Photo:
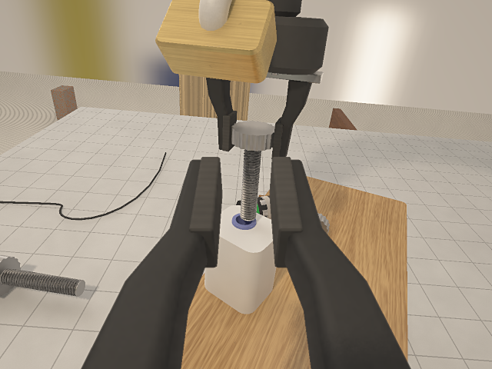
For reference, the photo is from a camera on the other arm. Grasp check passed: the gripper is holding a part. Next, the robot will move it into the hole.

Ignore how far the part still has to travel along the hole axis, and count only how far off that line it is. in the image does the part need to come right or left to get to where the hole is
left
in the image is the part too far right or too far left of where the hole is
too far right
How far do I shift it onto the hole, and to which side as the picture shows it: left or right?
3.4 mm to the left
